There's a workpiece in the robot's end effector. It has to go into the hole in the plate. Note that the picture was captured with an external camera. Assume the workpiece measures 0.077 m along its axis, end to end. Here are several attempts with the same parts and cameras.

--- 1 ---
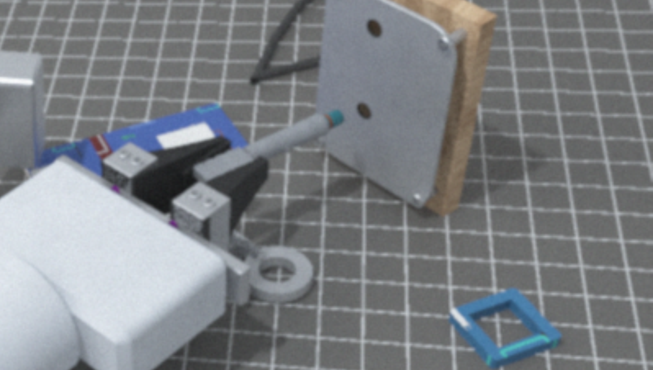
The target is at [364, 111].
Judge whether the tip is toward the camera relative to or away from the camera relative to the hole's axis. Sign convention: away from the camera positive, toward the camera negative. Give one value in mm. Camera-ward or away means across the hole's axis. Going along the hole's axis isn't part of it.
-5.3

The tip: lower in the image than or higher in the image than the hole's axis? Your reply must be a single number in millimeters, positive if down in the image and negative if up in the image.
-3.6

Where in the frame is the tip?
[339, 116]

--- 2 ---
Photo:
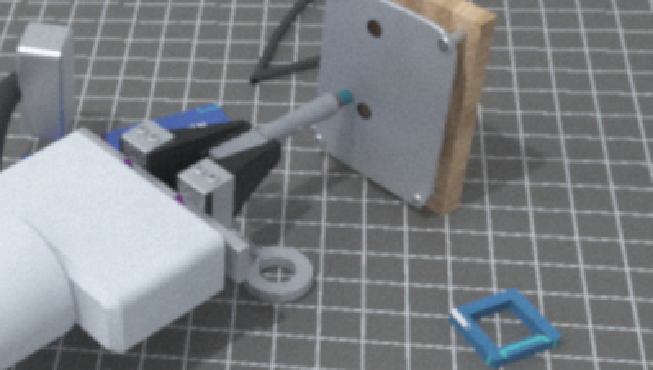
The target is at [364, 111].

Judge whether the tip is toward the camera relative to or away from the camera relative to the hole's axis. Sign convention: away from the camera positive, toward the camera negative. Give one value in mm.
+0.3

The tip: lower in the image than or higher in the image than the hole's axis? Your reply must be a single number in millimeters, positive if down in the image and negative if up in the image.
-10.1

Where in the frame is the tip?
[347, 95]

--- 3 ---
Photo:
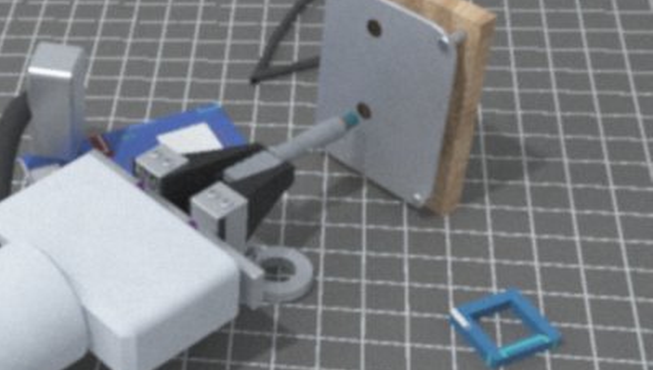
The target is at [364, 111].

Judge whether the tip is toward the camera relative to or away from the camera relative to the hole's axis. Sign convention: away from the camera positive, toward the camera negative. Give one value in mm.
+1.3

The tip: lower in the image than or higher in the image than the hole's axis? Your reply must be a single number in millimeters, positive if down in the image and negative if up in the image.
+0.6

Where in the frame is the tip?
[353, 119]

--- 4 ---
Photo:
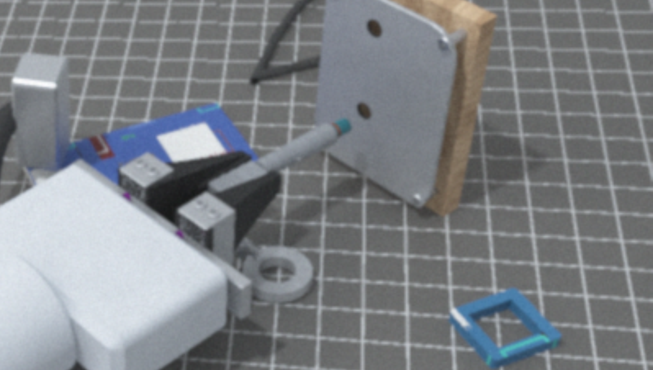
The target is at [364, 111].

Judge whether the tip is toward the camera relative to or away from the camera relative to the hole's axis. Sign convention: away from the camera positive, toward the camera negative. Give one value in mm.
-1.4

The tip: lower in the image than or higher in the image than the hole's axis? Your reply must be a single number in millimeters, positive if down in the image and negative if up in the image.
+1.3

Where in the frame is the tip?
[346, 124]

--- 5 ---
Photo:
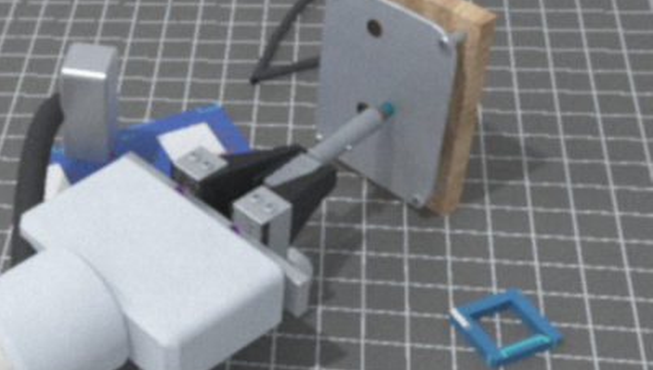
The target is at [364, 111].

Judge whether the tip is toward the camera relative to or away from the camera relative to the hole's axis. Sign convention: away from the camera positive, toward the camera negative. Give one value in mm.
-16.0

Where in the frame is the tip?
[388, 108]

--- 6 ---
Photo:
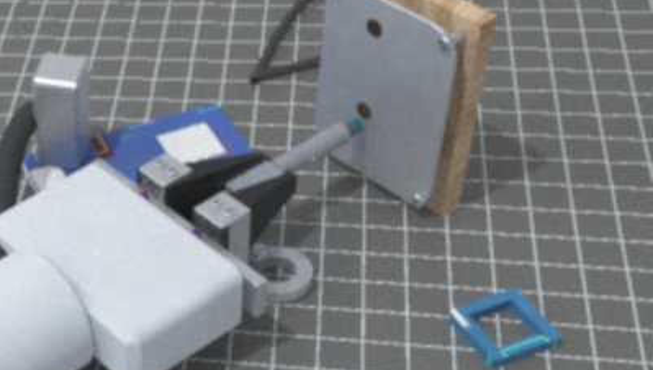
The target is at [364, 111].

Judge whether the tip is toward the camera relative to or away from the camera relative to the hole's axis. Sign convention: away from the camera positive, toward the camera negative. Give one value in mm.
+5.3

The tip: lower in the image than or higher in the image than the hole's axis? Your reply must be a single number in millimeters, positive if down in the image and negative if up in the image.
+3.9

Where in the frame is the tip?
[357, 124]

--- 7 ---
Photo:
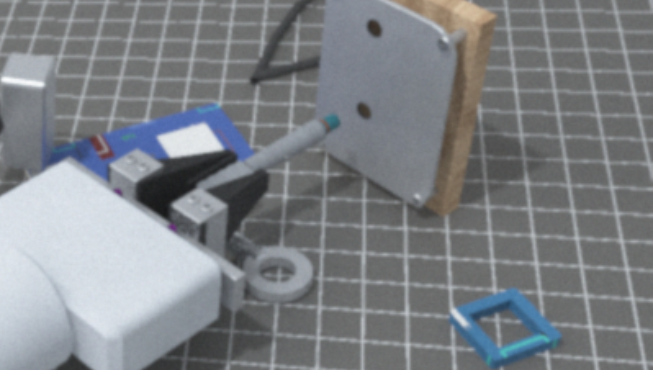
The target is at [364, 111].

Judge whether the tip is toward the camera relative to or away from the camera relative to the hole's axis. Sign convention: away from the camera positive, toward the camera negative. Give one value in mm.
+2.4

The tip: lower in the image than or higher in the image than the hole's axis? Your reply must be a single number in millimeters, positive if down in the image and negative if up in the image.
-3.2

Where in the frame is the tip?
[335, 120]

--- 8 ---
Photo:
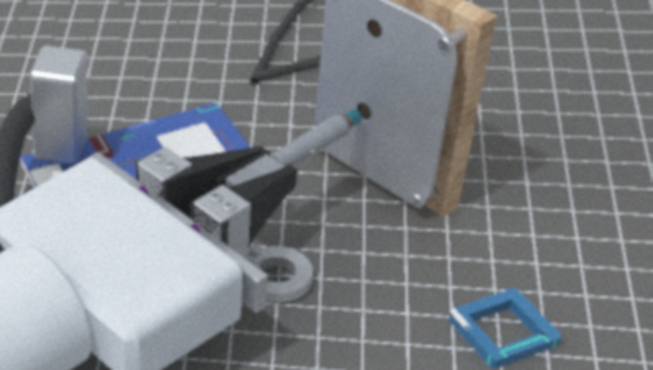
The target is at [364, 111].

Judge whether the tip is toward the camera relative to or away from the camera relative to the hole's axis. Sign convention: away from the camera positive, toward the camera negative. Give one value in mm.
0.0

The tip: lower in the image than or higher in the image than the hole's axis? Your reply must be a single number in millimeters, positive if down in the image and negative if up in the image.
0.0

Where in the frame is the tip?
[355, 115]
